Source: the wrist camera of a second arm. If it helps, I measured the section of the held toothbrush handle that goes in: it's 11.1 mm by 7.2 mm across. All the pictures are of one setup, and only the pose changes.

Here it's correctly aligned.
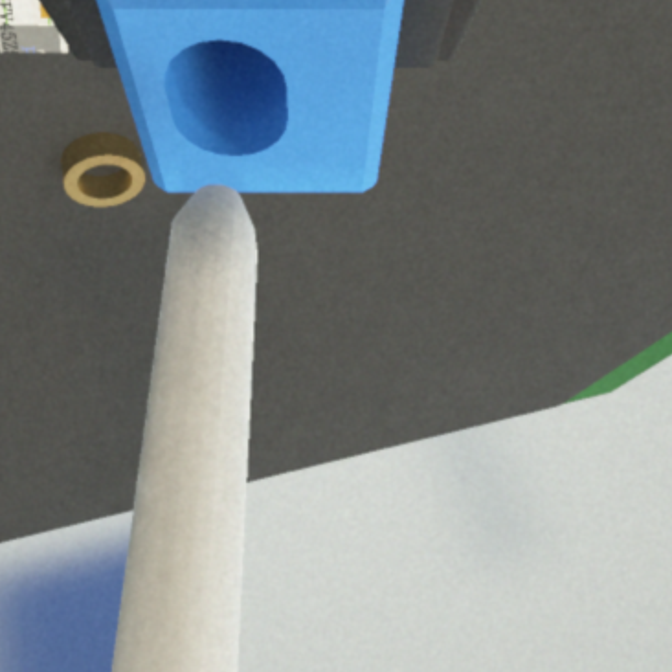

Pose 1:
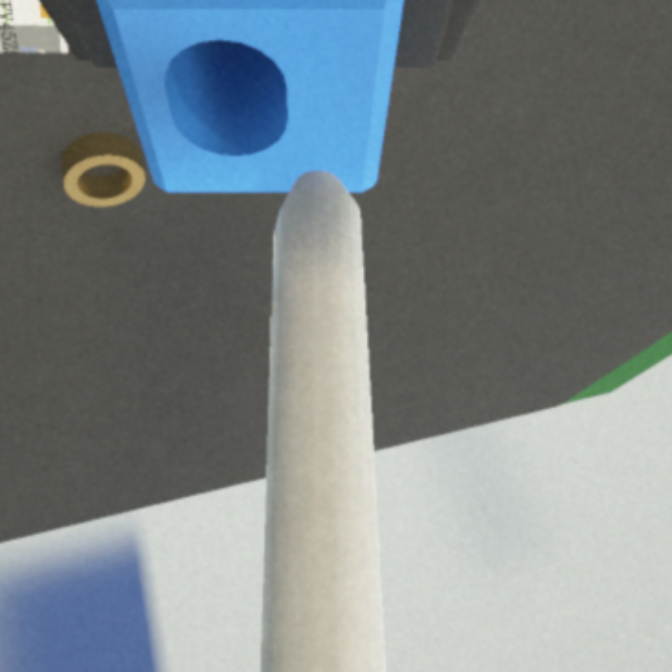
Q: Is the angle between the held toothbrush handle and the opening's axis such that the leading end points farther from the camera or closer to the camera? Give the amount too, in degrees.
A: 0°

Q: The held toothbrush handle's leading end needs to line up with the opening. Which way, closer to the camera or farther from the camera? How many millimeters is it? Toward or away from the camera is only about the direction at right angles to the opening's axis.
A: 0.8 mm farther
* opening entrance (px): x=228, y=103

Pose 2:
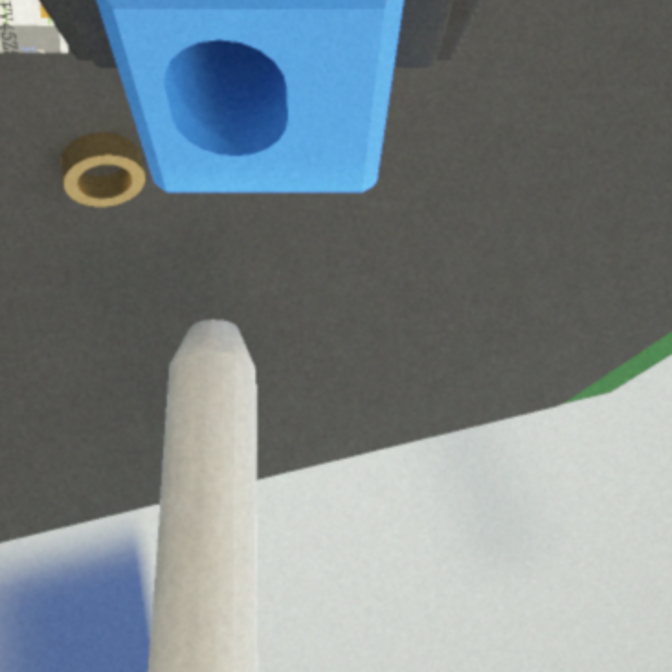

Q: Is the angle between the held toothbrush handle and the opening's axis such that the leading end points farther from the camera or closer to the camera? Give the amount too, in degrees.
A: 1° farther

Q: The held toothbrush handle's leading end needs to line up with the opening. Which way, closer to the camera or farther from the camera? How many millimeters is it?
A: 4.6 mm closer
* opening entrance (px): x=228, y=103

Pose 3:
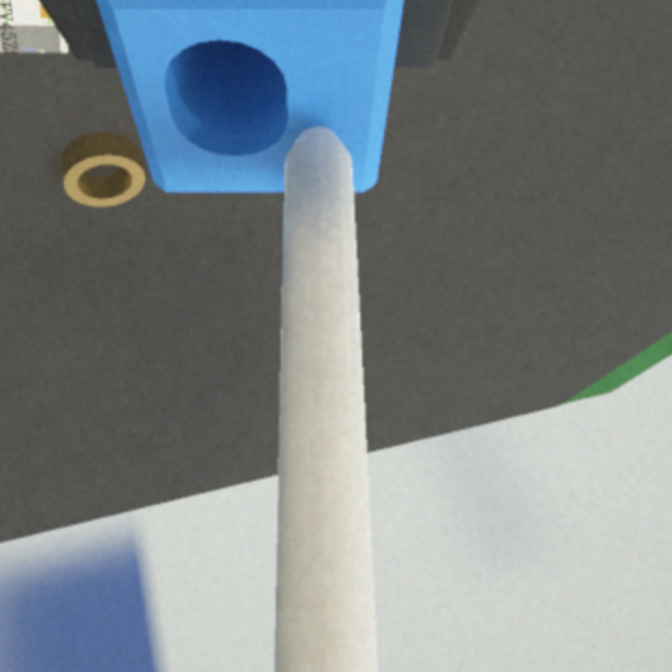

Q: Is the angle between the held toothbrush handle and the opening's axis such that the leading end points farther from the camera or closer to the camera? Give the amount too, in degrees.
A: 0°

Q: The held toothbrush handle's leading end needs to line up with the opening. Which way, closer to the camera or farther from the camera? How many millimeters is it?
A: 6.0 mm closer
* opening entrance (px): x=228, y=103

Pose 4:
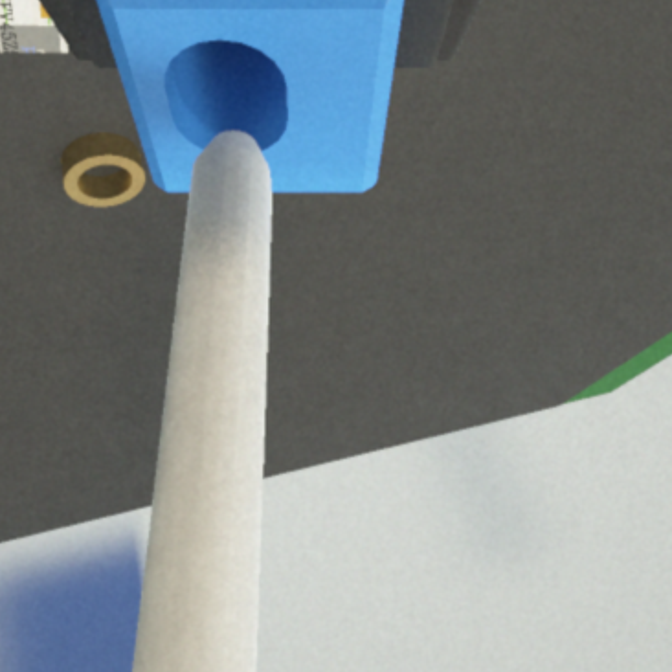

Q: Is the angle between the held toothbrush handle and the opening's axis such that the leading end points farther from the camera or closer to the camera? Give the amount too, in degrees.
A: 0°

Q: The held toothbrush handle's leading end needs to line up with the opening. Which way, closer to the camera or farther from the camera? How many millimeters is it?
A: 0.2 mm farther
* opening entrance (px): x=228, y=103

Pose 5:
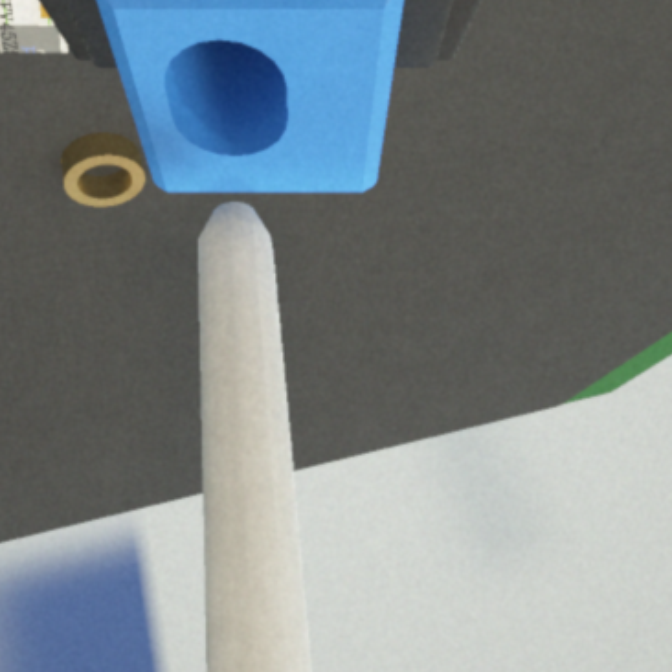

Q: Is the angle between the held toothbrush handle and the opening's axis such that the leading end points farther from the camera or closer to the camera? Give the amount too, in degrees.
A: 1° farther

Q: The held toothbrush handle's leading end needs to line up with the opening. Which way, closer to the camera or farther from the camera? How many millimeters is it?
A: 6.3 mm closer
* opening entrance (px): x=228, y=103

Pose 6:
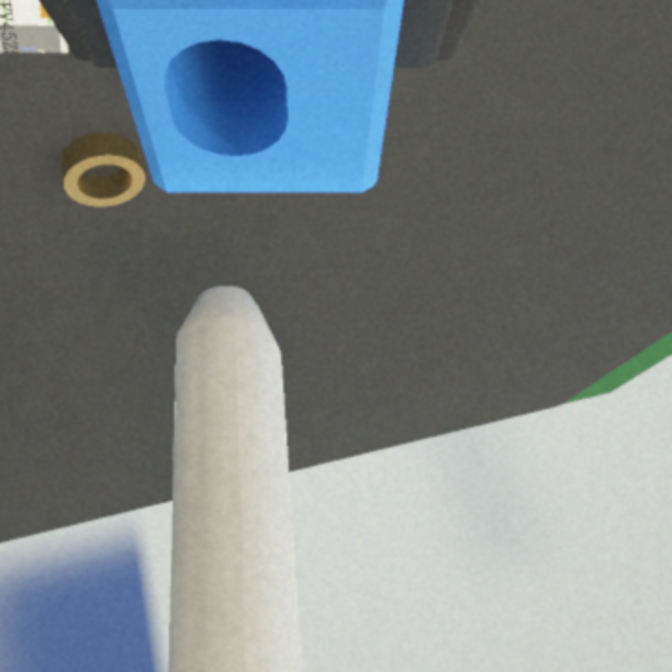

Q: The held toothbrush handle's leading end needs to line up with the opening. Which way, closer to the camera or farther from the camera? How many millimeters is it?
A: 0.1 mm closer
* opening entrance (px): x=228, y=103

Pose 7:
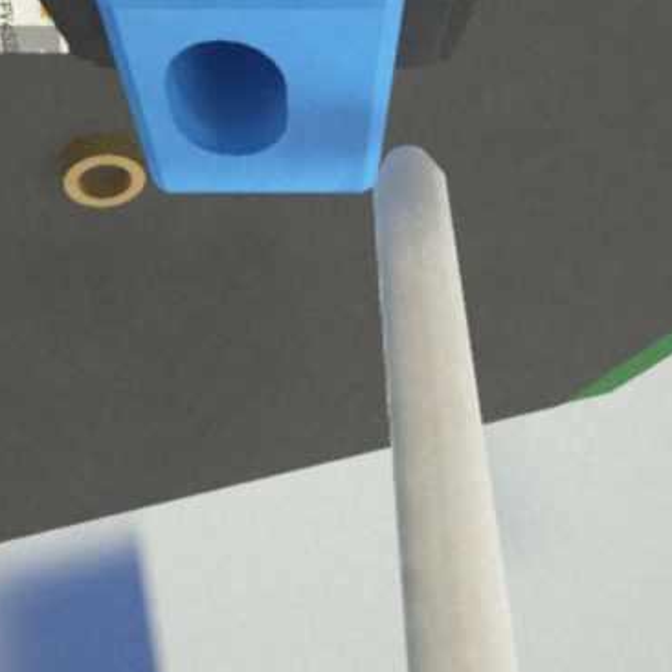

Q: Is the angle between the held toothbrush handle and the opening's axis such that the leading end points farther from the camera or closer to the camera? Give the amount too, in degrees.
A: 0°

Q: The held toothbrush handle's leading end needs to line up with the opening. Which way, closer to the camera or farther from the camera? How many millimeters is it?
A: 5.1 mm closer
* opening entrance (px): x=228, y=103
